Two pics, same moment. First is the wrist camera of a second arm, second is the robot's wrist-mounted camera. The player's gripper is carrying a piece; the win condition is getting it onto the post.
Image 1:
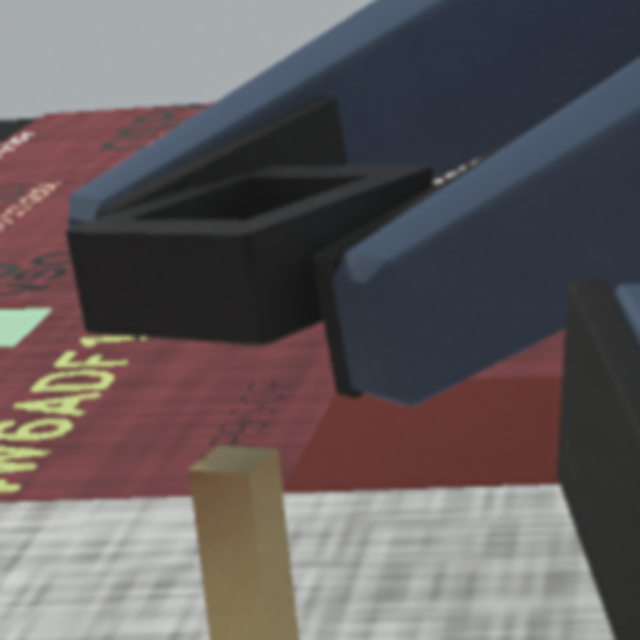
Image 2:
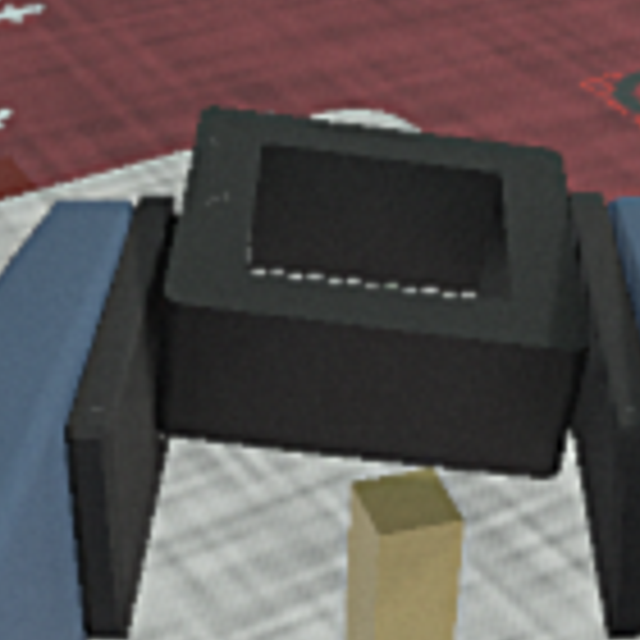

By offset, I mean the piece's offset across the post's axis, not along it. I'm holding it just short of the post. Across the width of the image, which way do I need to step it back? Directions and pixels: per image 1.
To the left.
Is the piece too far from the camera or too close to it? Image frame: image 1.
Too close to the camera, by 1 mm.
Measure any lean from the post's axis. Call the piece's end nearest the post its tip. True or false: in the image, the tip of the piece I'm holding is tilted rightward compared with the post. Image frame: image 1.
True
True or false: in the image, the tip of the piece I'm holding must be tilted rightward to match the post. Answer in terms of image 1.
False
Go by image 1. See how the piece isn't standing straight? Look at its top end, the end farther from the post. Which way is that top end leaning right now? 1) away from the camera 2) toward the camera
1
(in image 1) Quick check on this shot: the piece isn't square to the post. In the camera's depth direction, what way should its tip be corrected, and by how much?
Away from the camera, 3°
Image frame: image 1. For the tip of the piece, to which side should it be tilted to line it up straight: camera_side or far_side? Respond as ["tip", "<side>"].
["tip", "far_side"]
